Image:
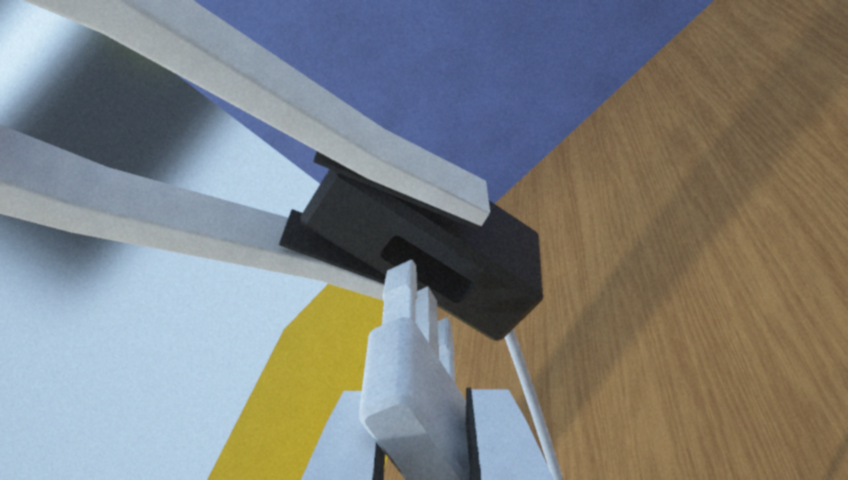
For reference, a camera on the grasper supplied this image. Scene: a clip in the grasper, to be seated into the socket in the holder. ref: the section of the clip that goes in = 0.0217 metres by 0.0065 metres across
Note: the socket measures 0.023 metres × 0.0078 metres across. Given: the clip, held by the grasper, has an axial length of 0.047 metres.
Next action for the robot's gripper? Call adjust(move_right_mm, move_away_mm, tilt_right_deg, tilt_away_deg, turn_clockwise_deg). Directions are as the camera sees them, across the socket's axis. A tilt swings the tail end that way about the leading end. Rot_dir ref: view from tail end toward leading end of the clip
adjust(0.5, -3.6, -7, 5, -28)

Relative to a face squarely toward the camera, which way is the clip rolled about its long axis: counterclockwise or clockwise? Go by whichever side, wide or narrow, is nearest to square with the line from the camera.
Counterclockwise

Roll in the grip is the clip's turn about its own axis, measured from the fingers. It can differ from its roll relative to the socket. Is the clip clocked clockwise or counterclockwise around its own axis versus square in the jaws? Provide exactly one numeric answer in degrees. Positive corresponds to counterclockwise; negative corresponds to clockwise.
27.2

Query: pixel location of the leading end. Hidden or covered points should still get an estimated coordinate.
[419, 298]

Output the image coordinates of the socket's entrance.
[427, 270]

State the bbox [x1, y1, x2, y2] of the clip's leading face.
[386, 259, 451, 334]

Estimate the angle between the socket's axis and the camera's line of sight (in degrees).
34.8°

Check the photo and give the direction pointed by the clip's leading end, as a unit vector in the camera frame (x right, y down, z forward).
[0.00, -0.46, 0.89]

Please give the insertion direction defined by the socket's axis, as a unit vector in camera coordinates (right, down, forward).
[0.12, -0.52, 0.85]

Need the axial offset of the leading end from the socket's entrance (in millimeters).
6 mm

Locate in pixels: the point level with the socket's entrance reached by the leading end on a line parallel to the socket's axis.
[423, 282]

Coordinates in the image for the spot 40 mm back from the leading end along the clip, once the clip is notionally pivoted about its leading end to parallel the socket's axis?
[390, 436]
